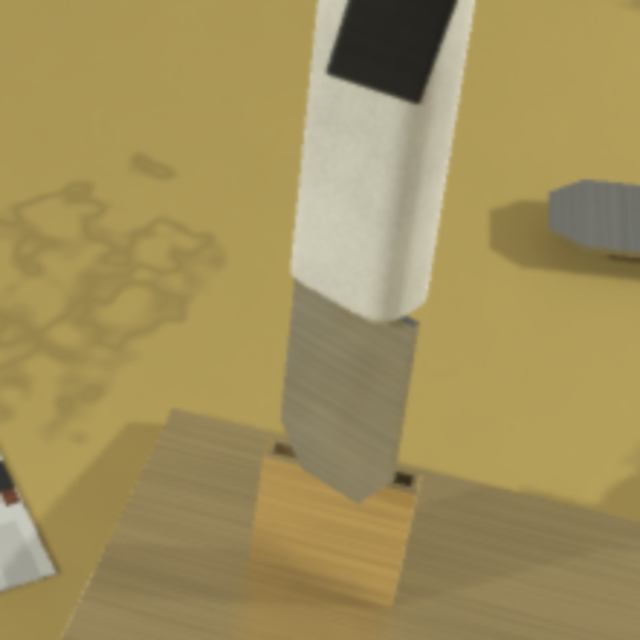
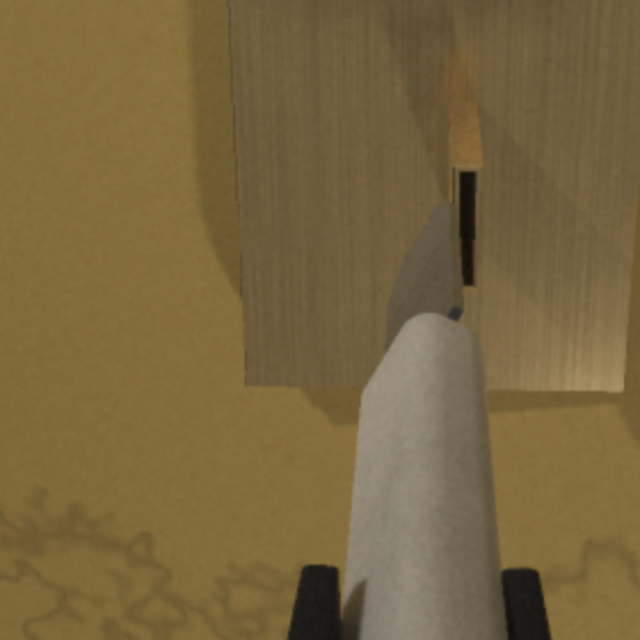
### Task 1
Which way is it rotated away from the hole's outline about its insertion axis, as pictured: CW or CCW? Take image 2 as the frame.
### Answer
CW

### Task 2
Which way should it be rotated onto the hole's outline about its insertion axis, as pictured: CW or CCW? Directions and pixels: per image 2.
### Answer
CCW

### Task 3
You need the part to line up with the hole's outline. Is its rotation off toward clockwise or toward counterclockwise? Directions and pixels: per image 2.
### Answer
It's off toward clockwise.

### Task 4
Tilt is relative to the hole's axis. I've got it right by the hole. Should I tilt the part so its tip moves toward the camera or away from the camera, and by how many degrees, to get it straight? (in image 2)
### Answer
Tip toward the camera, 2°

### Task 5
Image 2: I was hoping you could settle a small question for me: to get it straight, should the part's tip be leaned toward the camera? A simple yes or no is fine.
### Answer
Yes

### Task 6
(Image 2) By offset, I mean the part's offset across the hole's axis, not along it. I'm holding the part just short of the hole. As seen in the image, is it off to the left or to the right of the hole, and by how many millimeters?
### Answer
To the left, 8.4 mm

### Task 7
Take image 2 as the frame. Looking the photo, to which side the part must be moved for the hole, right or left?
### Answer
Right

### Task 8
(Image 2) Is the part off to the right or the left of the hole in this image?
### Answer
The left

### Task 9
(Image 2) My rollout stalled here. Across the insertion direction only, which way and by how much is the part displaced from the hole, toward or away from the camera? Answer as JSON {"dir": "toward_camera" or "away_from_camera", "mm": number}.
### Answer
{"dir": "toward_camera", "mm": 0.8}

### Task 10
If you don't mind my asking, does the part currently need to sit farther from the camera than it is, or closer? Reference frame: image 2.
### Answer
farther

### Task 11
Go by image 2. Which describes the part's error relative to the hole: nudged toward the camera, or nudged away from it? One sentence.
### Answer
It's nudged toward the camera.
